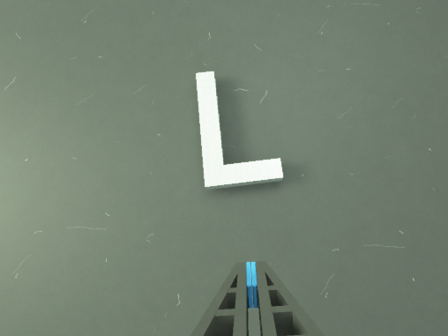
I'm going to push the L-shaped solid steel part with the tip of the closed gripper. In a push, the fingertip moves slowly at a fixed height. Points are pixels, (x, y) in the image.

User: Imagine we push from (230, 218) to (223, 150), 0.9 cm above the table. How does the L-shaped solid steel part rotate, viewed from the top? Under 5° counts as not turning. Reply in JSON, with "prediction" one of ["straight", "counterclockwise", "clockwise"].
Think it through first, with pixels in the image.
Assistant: In the image, it goes mostly up.
The center of mass is at (223, 141).
The push's line passes through the center of mass.
Pushing up, through the center of mass, slides it with almost no turn.
Answer: {"prediction": "straight"}
